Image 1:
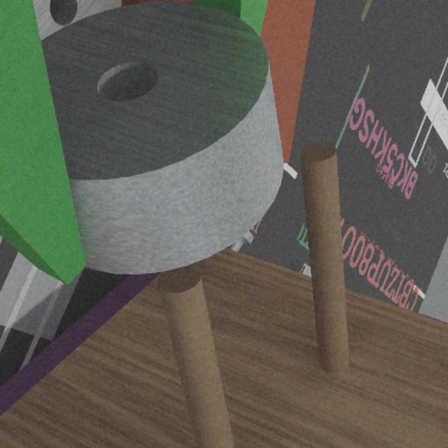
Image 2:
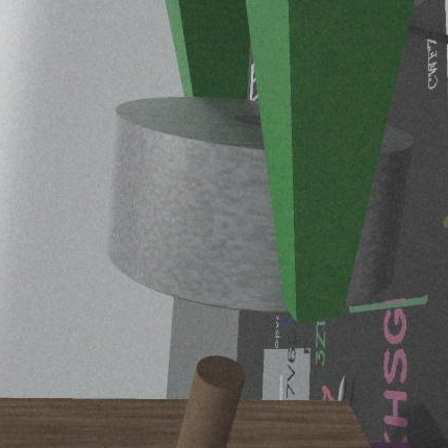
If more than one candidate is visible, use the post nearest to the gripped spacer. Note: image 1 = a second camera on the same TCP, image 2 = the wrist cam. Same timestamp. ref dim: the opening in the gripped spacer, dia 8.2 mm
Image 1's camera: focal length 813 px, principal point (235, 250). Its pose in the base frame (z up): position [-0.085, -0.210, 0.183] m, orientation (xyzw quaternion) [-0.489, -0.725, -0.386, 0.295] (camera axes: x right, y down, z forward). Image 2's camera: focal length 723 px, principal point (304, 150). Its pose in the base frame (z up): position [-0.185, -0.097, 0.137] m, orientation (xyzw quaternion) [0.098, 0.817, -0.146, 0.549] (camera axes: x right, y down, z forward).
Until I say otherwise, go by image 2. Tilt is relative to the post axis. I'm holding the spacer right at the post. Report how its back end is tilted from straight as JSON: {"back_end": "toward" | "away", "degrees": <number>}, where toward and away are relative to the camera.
{"back_end": "away", "degrees": 8}

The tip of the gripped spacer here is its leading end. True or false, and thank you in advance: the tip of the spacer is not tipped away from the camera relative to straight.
True

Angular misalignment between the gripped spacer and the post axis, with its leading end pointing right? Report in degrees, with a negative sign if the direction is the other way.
8

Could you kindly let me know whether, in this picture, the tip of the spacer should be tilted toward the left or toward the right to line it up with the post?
The tip should be tilted toward the left.

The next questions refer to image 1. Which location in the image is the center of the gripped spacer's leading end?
(158, 177)

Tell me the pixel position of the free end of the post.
(179, 278)

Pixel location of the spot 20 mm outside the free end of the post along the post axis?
(156, 172)

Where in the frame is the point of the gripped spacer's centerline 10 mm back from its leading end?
(141, 125)

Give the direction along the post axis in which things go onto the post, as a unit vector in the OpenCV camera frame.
[0.13, 0.79, 0.60]

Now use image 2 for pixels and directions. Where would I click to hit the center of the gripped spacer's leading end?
(252, 253)

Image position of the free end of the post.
(221, 371)

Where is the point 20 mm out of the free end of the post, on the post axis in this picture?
(254, 245)

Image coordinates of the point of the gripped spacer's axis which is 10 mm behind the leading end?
(260, 178)

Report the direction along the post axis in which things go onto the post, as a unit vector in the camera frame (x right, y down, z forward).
[-0.25, 0.91, 0.32]

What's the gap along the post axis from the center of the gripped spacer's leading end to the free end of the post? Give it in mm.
19.0 mm

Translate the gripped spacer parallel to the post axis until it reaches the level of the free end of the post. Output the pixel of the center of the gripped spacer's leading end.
(221, 372)

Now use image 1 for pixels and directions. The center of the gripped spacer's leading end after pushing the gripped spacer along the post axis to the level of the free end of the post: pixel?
(179, 278)
